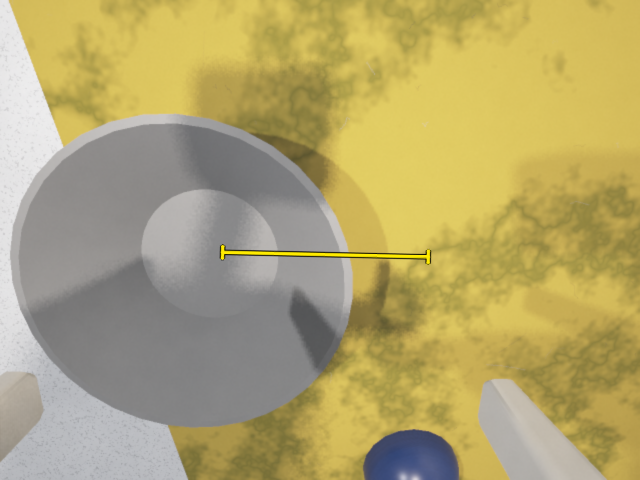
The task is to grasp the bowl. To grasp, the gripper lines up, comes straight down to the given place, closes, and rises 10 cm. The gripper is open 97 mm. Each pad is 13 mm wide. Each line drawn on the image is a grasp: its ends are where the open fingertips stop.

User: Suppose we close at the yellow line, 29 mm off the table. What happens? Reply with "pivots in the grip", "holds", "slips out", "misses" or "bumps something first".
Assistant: pivots in the grip
